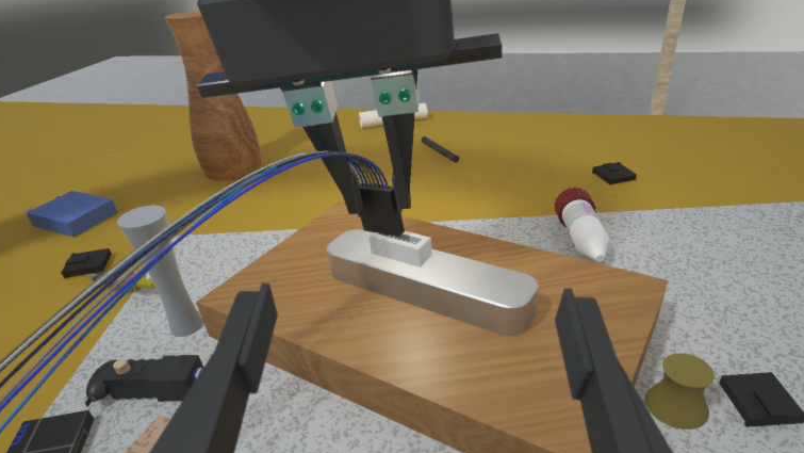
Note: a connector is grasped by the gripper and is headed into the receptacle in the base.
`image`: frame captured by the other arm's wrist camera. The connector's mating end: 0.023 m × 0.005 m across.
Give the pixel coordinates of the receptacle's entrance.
(399, 236)

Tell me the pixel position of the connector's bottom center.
(384, 231)

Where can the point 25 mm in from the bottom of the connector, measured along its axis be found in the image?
(373, 187)

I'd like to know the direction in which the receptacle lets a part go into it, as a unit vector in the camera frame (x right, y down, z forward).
[0.07, 0.82, 0.57]

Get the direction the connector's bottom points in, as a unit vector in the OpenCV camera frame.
[0.18, 0.83, 0.52]

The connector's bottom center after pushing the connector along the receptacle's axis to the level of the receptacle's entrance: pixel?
(384, 234)

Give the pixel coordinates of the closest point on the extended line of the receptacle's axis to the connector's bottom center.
(399, 234)

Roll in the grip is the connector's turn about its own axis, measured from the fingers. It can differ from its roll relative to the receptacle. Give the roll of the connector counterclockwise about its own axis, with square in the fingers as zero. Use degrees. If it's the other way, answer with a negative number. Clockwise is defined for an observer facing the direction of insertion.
-29

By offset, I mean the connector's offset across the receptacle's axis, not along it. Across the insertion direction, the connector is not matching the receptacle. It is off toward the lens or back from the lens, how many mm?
Back from the lens, 4 mm.

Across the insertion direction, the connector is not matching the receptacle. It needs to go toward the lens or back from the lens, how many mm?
Toward the lens, 4 mm.

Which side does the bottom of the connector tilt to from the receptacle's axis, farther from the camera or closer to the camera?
closer

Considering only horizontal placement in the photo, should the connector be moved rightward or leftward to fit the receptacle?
It should be moved rightward.

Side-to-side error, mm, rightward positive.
-8 mm

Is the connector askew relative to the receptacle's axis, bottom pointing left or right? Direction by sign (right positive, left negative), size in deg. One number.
6

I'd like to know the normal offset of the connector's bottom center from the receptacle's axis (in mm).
9 mm
